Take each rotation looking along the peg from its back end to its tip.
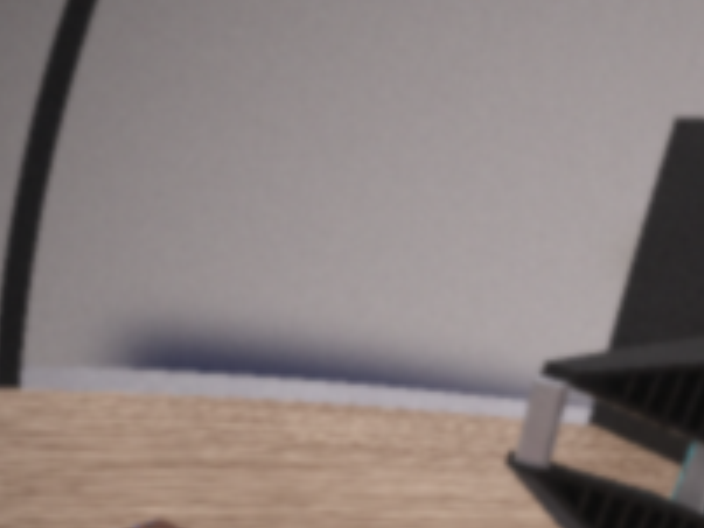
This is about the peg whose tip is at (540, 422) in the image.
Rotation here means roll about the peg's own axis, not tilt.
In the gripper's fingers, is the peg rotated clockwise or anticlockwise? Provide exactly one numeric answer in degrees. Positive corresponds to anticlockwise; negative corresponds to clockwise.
-8

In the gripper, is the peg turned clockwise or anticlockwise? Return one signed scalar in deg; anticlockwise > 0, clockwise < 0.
-8
